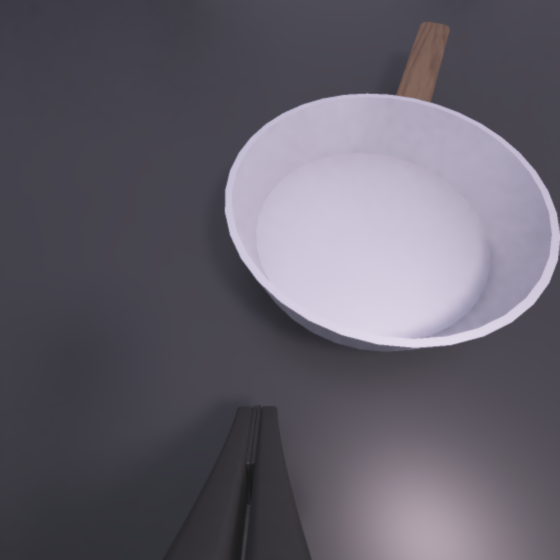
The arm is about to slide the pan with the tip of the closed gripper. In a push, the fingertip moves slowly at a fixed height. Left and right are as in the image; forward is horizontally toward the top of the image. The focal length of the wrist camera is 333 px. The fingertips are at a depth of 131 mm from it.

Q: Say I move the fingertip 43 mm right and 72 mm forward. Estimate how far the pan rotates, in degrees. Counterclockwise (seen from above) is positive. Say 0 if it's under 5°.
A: 0
